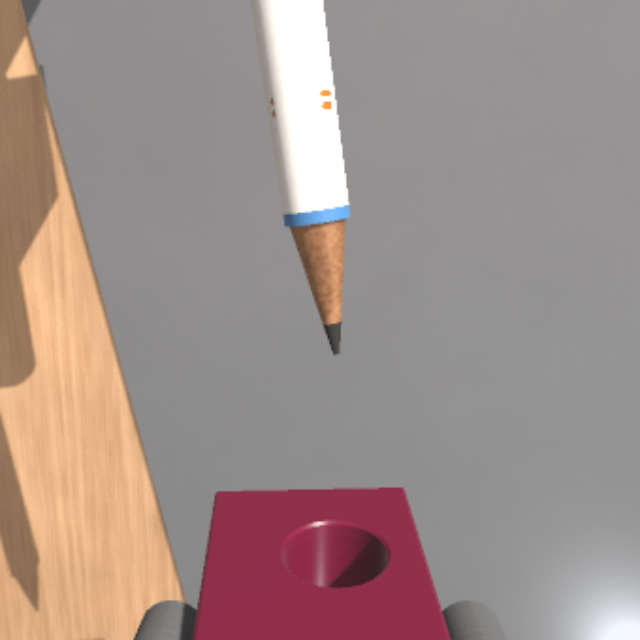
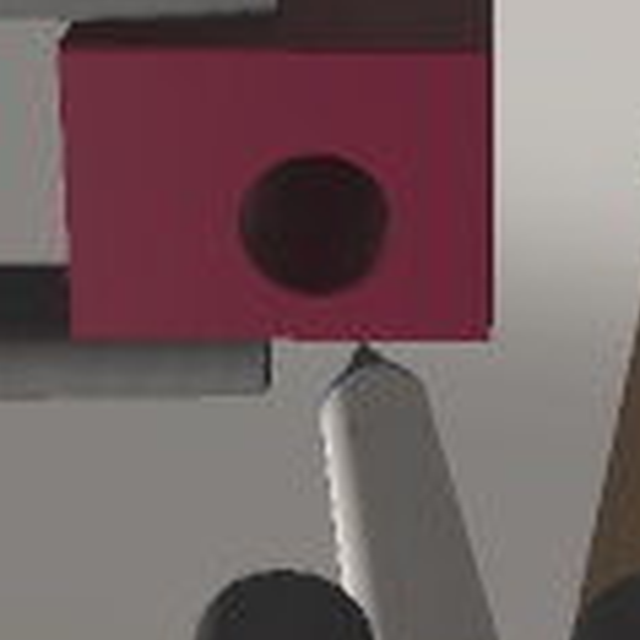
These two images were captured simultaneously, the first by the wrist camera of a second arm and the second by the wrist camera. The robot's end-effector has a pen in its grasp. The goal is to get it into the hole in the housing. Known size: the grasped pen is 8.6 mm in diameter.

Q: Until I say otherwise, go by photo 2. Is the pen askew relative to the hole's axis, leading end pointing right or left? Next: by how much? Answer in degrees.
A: 5 deg left

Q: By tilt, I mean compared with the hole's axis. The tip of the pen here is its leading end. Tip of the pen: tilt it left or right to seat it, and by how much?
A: Right by 5°

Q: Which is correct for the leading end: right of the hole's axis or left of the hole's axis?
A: Right

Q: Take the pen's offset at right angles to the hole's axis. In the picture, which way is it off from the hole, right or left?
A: right

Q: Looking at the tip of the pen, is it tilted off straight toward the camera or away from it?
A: Away

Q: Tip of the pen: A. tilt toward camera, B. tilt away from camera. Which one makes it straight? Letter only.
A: A
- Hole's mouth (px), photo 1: [335, 551]
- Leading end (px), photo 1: [336, 353]
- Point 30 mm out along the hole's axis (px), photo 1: [339, 359]
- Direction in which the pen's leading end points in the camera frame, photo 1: [0.14, 0.94, 0.30]
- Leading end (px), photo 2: [362, 347]
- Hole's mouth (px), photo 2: [317, 225]
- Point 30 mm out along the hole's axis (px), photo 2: [291, 353]
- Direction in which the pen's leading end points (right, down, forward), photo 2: [-0.13, -0.13, 0.98]
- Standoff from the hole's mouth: 28.5 mm
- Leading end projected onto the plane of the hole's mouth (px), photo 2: [378, 226]
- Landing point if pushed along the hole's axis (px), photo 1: [333, 527]

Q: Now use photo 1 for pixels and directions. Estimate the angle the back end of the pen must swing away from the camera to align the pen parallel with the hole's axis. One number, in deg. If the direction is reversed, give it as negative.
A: -6

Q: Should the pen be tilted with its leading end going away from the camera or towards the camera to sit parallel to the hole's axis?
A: Away
